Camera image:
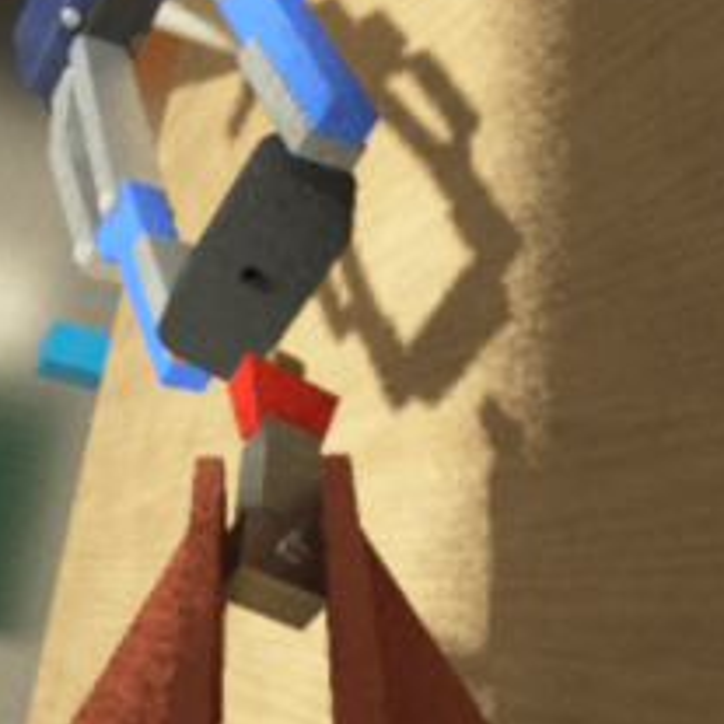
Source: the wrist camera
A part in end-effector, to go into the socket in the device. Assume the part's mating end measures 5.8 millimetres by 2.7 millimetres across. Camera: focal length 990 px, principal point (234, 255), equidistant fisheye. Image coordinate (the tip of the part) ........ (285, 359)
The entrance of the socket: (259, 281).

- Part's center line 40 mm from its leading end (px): (275, 554)
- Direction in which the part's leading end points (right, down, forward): [0.07, -0.46, 0.89]
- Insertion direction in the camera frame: [0.15, -0.47, 0.87]
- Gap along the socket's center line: 22.4 mm
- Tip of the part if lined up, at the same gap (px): (240, 357)
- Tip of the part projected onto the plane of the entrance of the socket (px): (299, 282)
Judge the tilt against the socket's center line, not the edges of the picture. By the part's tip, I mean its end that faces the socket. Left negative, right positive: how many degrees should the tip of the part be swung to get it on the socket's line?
4°
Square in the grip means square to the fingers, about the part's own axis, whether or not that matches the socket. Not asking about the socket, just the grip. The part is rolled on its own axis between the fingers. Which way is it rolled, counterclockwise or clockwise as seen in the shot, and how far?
Clockwise, 31°
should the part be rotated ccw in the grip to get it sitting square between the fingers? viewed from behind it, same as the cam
yes
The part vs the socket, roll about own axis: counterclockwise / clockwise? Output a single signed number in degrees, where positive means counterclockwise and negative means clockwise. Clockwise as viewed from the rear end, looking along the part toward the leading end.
0
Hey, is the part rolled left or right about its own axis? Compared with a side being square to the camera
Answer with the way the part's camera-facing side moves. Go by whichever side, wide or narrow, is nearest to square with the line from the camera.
Right
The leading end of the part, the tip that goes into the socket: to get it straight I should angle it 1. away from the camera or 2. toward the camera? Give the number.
2
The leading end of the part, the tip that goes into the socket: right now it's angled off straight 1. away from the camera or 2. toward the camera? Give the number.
1
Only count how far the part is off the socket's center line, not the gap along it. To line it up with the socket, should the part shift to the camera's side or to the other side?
the other side
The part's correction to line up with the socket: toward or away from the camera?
Away
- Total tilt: 5 degrees
